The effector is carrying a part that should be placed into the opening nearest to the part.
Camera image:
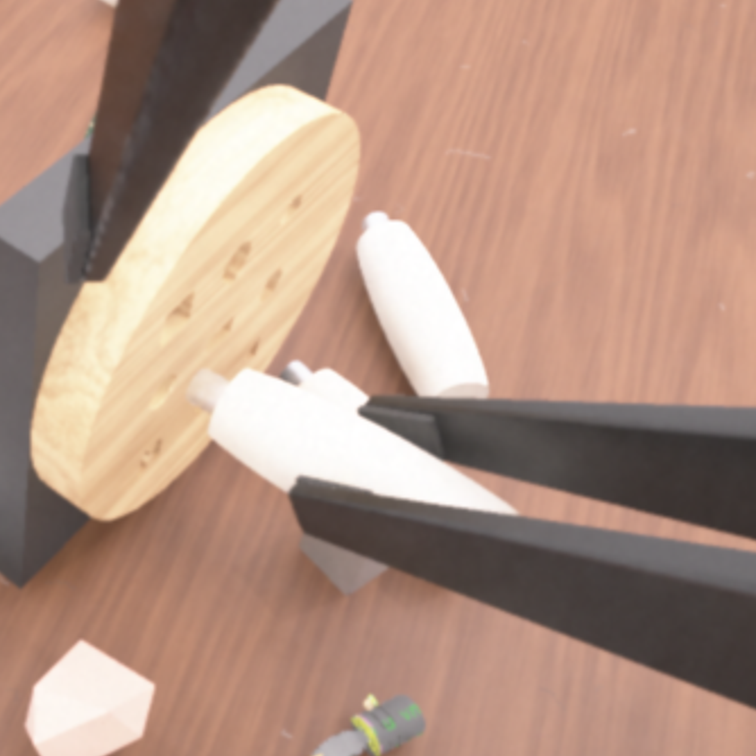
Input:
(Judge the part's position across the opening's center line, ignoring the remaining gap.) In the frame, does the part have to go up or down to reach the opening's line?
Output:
It has to go down in the frame.
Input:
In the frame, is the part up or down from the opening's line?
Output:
It's up from the line in the frame.
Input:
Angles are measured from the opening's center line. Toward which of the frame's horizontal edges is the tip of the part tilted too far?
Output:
Toward the bottom edge
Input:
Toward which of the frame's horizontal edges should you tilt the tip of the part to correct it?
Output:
Toward the top edge
